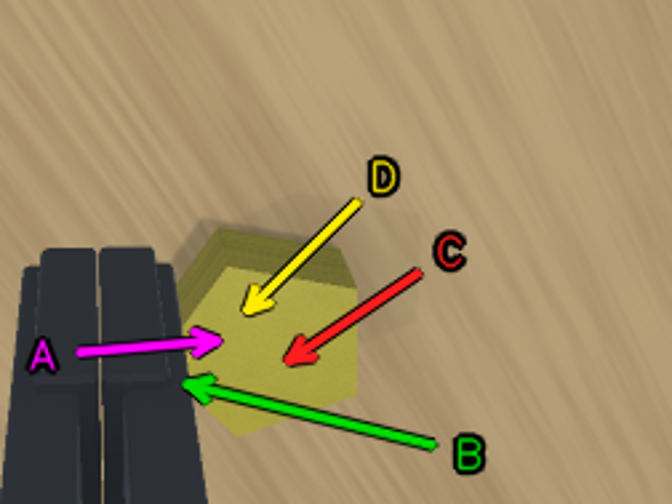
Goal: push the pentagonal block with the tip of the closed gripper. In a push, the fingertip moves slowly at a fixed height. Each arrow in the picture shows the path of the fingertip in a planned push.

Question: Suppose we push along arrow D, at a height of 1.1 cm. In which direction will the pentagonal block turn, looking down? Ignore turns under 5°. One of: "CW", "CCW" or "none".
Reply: CCW
